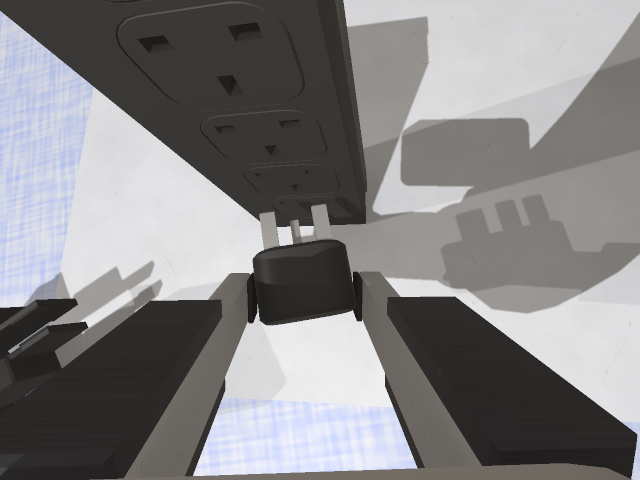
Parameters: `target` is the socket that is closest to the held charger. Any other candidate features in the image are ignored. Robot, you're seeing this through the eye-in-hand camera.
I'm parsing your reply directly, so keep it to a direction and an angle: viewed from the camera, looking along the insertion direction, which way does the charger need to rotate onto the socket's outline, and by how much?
counterclockwise 12.4°
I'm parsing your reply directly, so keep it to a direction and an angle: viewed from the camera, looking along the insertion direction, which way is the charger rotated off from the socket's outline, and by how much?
clockwise 12.4°
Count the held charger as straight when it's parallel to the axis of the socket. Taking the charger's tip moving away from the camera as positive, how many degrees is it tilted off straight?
3.2°
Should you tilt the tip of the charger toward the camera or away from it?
toward
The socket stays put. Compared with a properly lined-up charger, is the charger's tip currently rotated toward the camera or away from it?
The tip is rotated 3.2° away from the camera.
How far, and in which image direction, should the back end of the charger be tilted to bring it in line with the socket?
10.3° to the left
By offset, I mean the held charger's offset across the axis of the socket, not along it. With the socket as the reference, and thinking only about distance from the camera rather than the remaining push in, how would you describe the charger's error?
Further from the camera than the target
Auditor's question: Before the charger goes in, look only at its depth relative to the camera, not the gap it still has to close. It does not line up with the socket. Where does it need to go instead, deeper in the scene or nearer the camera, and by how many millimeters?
Nearer the camera, 2.5 mm
